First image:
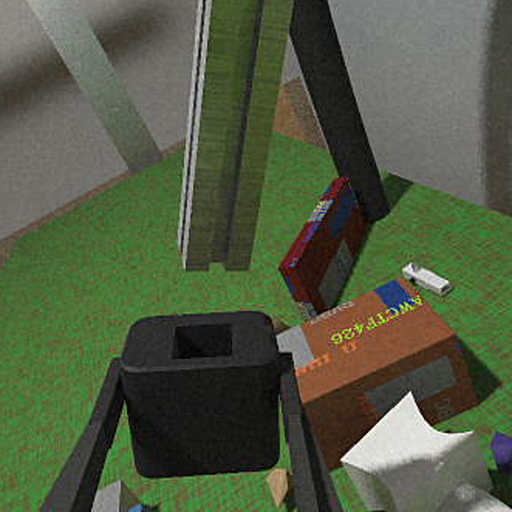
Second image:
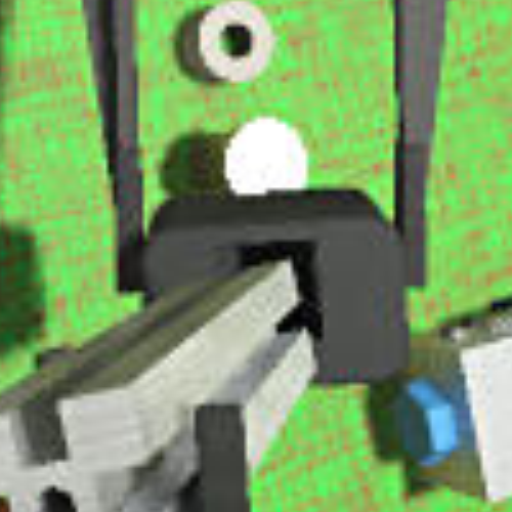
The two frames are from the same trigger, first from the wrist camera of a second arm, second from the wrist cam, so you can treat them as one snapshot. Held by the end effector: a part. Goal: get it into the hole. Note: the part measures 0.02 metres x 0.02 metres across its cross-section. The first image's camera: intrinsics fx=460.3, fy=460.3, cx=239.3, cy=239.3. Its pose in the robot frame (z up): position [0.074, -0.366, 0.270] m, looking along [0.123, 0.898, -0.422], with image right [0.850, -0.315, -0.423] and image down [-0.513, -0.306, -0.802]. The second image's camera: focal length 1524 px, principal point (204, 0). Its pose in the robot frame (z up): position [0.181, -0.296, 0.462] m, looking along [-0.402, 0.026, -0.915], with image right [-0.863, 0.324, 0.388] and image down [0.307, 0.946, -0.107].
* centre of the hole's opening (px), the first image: (203, 340)
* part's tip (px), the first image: (211, 256)
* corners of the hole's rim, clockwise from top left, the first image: (175, 326), (231, 323), (233, 355), (171, 359)
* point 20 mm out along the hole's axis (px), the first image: (199, 289)
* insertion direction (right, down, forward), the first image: [0.04, 0.93, 0.36]
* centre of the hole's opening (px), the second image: (269, 292)
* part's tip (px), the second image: (249, 326)
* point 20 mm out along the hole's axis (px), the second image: (273, 313)
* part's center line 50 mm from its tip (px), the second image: (200, 372)
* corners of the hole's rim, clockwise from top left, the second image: (215, 245), (316, 239), (322, 340), (221, 346)
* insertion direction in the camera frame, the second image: [0.00, 0.00, 1.00]
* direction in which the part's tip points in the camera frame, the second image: [0.17, 0.07, 0.98]
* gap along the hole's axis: 32 mm
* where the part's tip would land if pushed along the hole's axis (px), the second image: (245, 292)
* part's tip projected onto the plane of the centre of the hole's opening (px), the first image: (216, 340)

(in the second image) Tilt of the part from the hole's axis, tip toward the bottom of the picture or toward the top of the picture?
down

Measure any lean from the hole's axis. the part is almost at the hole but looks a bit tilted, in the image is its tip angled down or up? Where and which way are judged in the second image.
its tip is angled down.

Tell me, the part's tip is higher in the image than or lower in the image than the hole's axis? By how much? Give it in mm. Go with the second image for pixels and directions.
0 mm

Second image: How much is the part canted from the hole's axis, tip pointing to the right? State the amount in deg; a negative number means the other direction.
+10

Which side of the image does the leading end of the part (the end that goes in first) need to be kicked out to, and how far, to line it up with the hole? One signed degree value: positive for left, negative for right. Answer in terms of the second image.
10°

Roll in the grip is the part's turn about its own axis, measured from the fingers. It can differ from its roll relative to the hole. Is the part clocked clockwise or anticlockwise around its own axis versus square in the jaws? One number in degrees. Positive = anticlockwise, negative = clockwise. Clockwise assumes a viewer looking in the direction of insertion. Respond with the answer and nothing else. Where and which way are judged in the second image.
+10

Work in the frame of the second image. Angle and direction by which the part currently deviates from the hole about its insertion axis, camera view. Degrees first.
11° counterclockwise

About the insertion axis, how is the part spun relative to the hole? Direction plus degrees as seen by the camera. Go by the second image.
CCW 11°

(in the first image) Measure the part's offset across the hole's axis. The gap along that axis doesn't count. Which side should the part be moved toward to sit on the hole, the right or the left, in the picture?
left

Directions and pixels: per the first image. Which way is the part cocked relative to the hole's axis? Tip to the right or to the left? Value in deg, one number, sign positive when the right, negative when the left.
-9

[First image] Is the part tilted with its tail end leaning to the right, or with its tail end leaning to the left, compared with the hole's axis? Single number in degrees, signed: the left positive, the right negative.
-9
